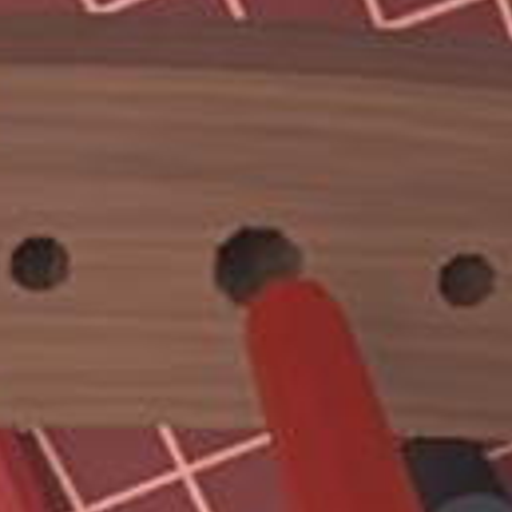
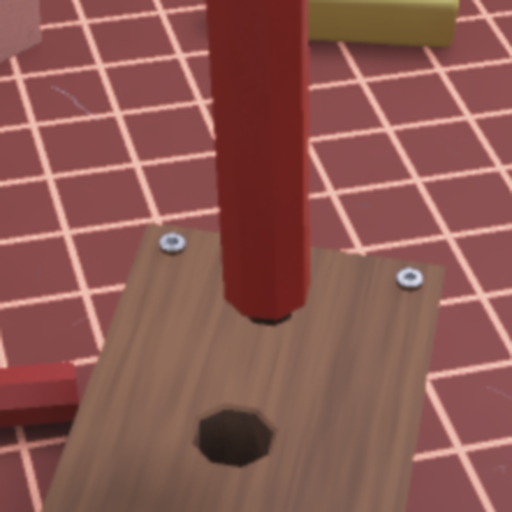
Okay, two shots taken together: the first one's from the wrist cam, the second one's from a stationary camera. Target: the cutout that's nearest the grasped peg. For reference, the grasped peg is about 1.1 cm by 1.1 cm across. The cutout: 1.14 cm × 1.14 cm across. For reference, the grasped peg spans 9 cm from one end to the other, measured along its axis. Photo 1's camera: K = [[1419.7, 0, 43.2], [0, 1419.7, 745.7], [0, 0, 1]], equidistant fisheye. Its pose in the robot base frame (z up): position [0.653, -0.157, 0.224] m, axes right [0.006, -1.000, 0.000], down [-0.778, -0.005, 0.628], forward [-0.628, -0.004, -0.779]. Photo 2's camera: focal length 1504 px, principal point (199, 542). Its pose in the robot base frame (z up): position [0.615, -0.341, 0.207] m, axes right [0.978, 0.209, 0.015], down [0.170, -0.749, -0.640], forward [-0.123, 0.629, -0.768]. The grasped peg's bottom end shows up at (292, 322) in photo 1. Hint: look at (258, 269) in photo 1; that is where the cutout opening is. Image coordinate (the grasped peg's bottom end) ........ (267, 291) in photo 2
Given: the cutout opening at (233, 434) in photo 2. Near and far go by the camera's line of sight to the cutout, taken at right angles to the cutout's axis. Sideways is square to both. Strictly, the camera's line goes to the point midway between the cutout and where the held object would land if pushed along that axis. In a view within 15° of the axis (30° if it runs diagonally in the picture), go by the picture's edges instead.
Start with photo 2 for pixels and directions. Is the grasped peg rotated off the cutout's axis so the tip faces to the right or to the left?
right
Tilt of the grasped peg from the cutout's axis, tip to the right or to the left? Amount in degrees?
right, 4.4°
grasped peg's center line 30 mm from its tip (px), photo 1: (337, 460)
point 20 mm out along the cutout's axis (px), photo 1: (280, 324)
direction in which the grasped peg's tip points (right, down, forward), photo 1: [0.00, -0.69, 0.73]
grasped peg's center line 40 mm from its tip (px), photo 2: (257, 20)
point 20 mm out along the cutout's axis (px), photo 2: (237, 335)
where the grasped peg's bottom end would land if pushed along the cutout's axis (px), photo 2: (257, 438)
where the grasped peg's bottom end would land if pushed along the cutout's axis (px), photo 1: (259, 243)
